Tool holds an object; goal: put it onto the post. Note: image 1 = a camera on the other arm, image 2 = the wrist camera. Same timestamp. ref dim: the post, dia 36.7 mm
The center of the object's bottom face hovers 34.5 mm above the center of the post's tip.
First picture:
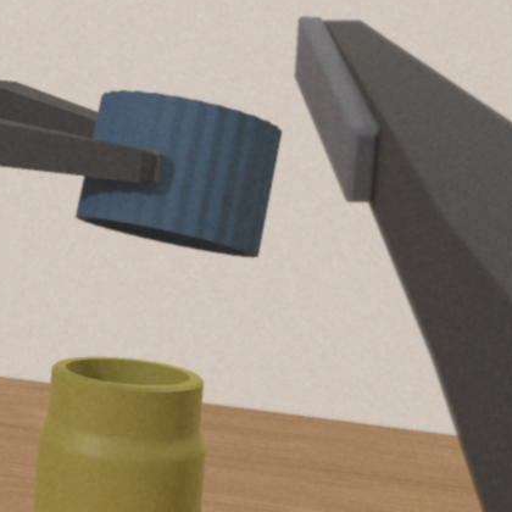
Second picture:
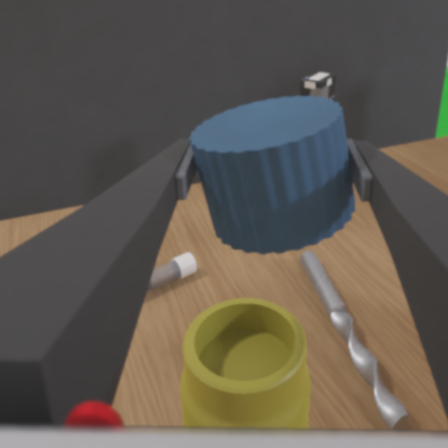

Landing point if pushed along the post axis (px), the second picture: (281, 303)
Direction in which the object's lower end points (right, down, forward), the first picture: [-0.22, 0.96, -0.18]
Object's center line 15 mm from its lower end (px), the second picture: (274, 166)
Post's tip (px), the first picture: (127, 371)
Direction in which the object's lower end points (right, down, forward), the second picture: [0.20, 0.91, 0.36]
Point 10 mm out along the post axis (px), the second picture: (244, 311)
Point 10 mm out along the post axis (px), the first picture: (130, 329)
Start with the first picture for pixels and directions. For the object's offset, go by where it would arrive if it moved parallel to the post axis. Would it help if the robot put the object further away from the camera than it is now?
Yes
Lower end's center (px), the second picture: (283, 211)
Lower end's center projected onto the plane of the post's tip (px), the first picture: (154, 389)
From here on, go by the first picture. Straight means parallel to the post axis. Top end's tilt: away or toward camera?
away
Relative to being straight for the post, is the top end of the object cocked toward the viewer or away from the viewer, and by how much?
Away from the viewer, 9°
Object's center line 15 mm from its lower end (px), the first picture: (179, 173)
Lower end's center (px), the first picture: (166, 237)
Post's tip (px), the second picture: (245, 338)
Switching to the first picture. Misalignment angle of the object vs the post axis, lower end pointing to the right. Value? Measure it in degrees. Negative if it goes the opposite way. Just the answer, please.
-7
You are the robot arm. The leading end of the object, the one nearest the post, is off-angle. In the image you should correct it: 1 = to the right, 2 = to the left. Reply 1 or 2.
1
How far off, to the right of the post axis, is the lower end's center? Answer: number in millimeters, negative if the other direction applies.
+6.5
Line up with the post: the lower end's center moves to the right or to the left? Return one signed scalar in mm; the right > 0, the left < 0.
-6.5
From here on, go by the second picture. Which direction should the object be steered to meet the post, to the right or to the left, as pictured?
It should be steered to the left.
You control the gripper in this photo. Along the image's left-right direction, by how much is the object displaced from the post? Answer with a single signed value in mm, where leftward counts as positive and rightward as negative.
-11.3 mm
